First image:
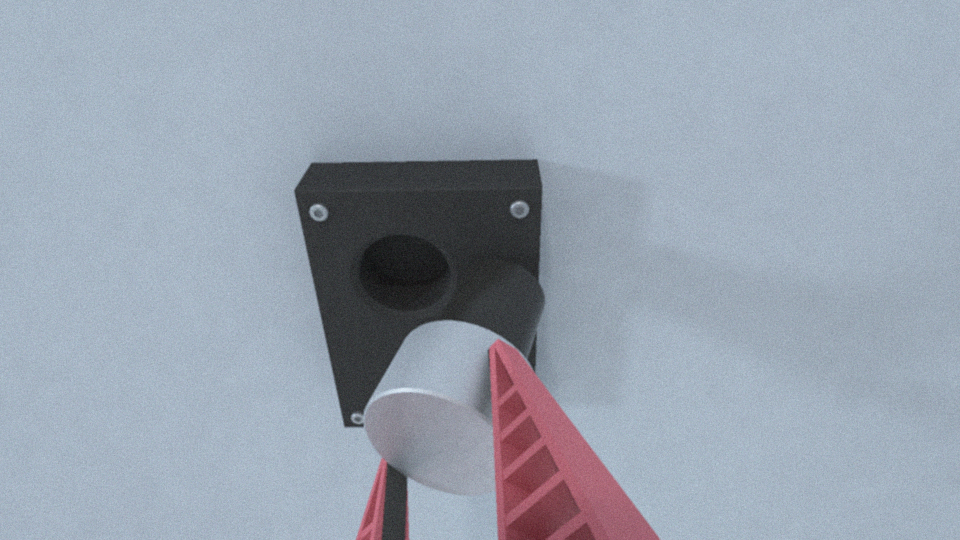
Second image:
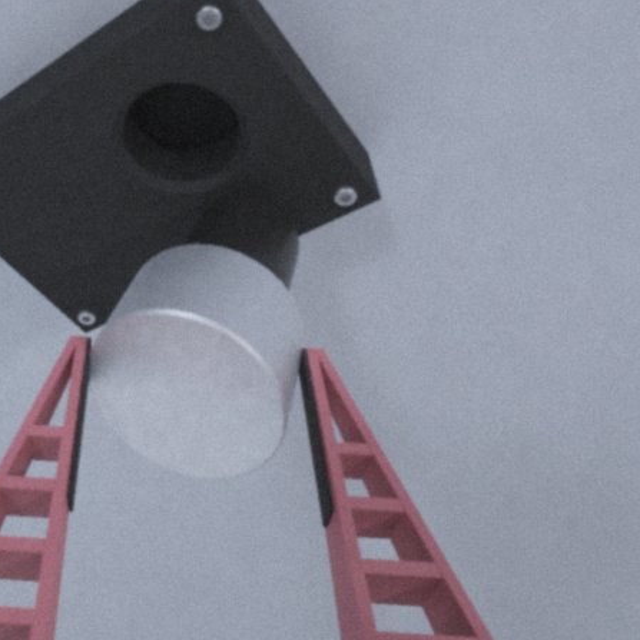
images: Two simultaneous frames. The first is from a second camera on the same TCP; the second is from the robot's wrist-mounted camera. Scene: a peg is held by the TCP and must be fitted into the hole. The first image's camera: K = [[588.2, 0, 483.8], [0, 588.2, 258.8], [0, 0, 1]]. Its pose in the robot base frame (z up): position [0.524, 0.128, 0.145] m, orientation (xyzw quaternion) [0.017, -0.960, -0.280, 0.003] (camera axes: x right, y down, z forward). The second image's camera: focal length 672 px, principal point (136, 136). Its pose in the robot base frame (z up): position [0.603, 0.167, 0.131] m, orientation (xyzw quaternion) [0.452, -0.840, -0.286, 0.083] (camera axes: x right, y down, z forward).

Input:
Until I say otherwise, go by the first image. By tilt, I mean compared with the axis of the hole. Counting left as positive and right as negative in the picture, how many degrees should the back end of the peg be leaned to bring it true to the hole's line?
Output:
-16°
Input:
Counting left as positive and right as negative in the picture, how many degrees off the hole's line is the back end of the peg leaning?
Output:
16°
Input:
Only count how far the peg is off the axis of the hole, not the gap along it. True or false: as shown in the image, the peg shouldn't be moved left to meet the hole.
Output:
False
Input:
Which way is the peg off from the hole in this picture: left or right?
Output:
right
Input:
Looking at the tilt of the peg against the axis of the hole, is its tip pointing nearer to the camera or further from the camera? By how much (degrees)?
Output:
6° nearer
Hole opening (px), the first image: (403, 278)
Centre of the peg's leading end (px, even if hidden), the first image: (504, 289)
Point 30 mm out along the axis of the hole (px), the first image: (387, 355)
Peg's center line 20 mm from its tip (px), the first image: (481, 342)
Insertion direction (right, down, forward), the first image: [0.00, -0.54, 0.84]
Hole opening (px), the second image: (180, 139)
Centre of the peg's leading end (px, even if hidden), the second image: (247, 237)
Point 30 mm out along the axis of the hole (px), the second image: (168, 239)
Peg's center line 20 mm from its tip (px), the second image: (226, 289)
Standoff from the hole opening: 0.0043 m
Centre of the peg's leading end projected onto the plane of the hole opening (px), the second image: (247, 224)
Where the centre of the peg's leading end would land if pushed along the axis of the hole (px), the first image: (504, 280)
